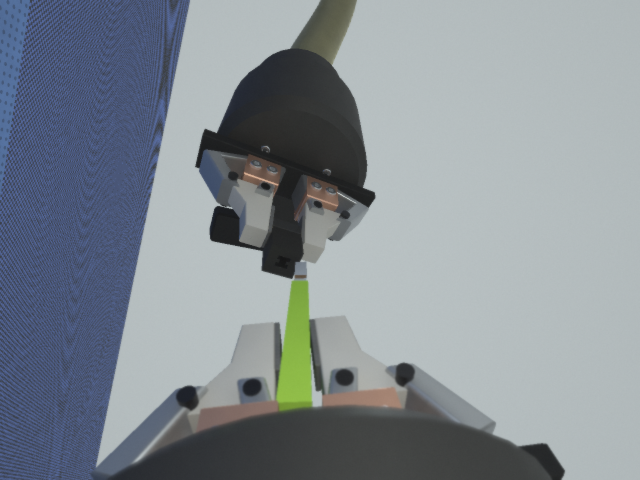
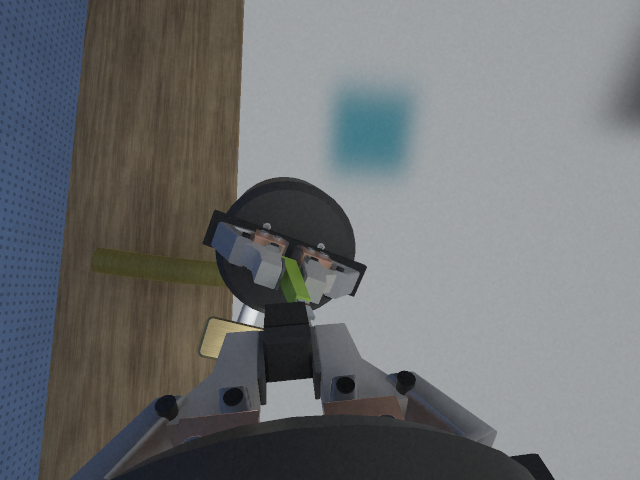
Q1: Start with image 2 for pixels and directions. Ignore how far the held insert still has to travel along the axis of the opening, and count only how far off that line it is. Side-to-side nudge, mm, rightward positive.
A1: -7.3 mm
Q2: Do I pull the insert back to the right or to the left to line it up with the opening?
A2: left
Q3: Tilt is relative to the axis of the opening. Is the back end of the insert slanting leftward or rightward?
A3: It slants leftward.
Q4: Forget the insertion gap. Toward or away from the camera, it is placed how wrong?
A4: Too far away from the camera
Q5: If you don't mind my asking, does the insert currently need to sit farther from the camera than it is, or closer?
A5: closer
